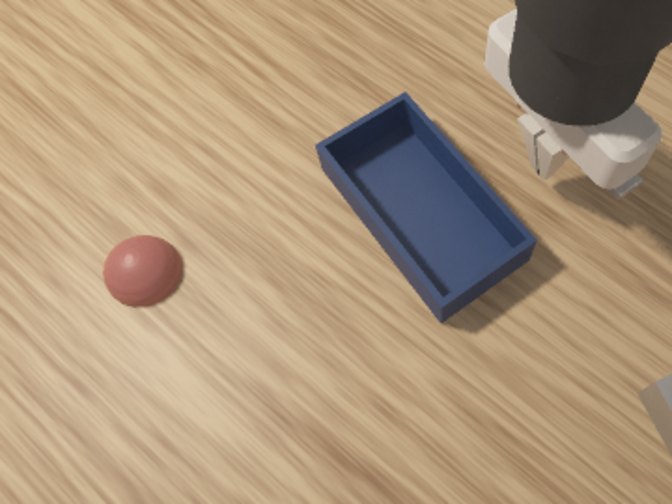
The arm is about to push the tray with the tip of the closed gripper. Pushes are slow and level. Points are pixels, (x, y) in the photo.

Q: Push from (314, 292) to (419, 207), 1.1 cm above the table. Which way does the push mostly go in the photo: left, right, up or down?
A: right

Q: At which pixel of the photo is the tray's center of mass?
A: (422, 206)

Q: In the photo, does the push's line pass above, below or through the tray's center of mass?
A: Through it

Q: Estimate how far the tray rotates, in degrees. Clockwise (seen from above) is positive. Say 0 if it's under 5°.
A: 0
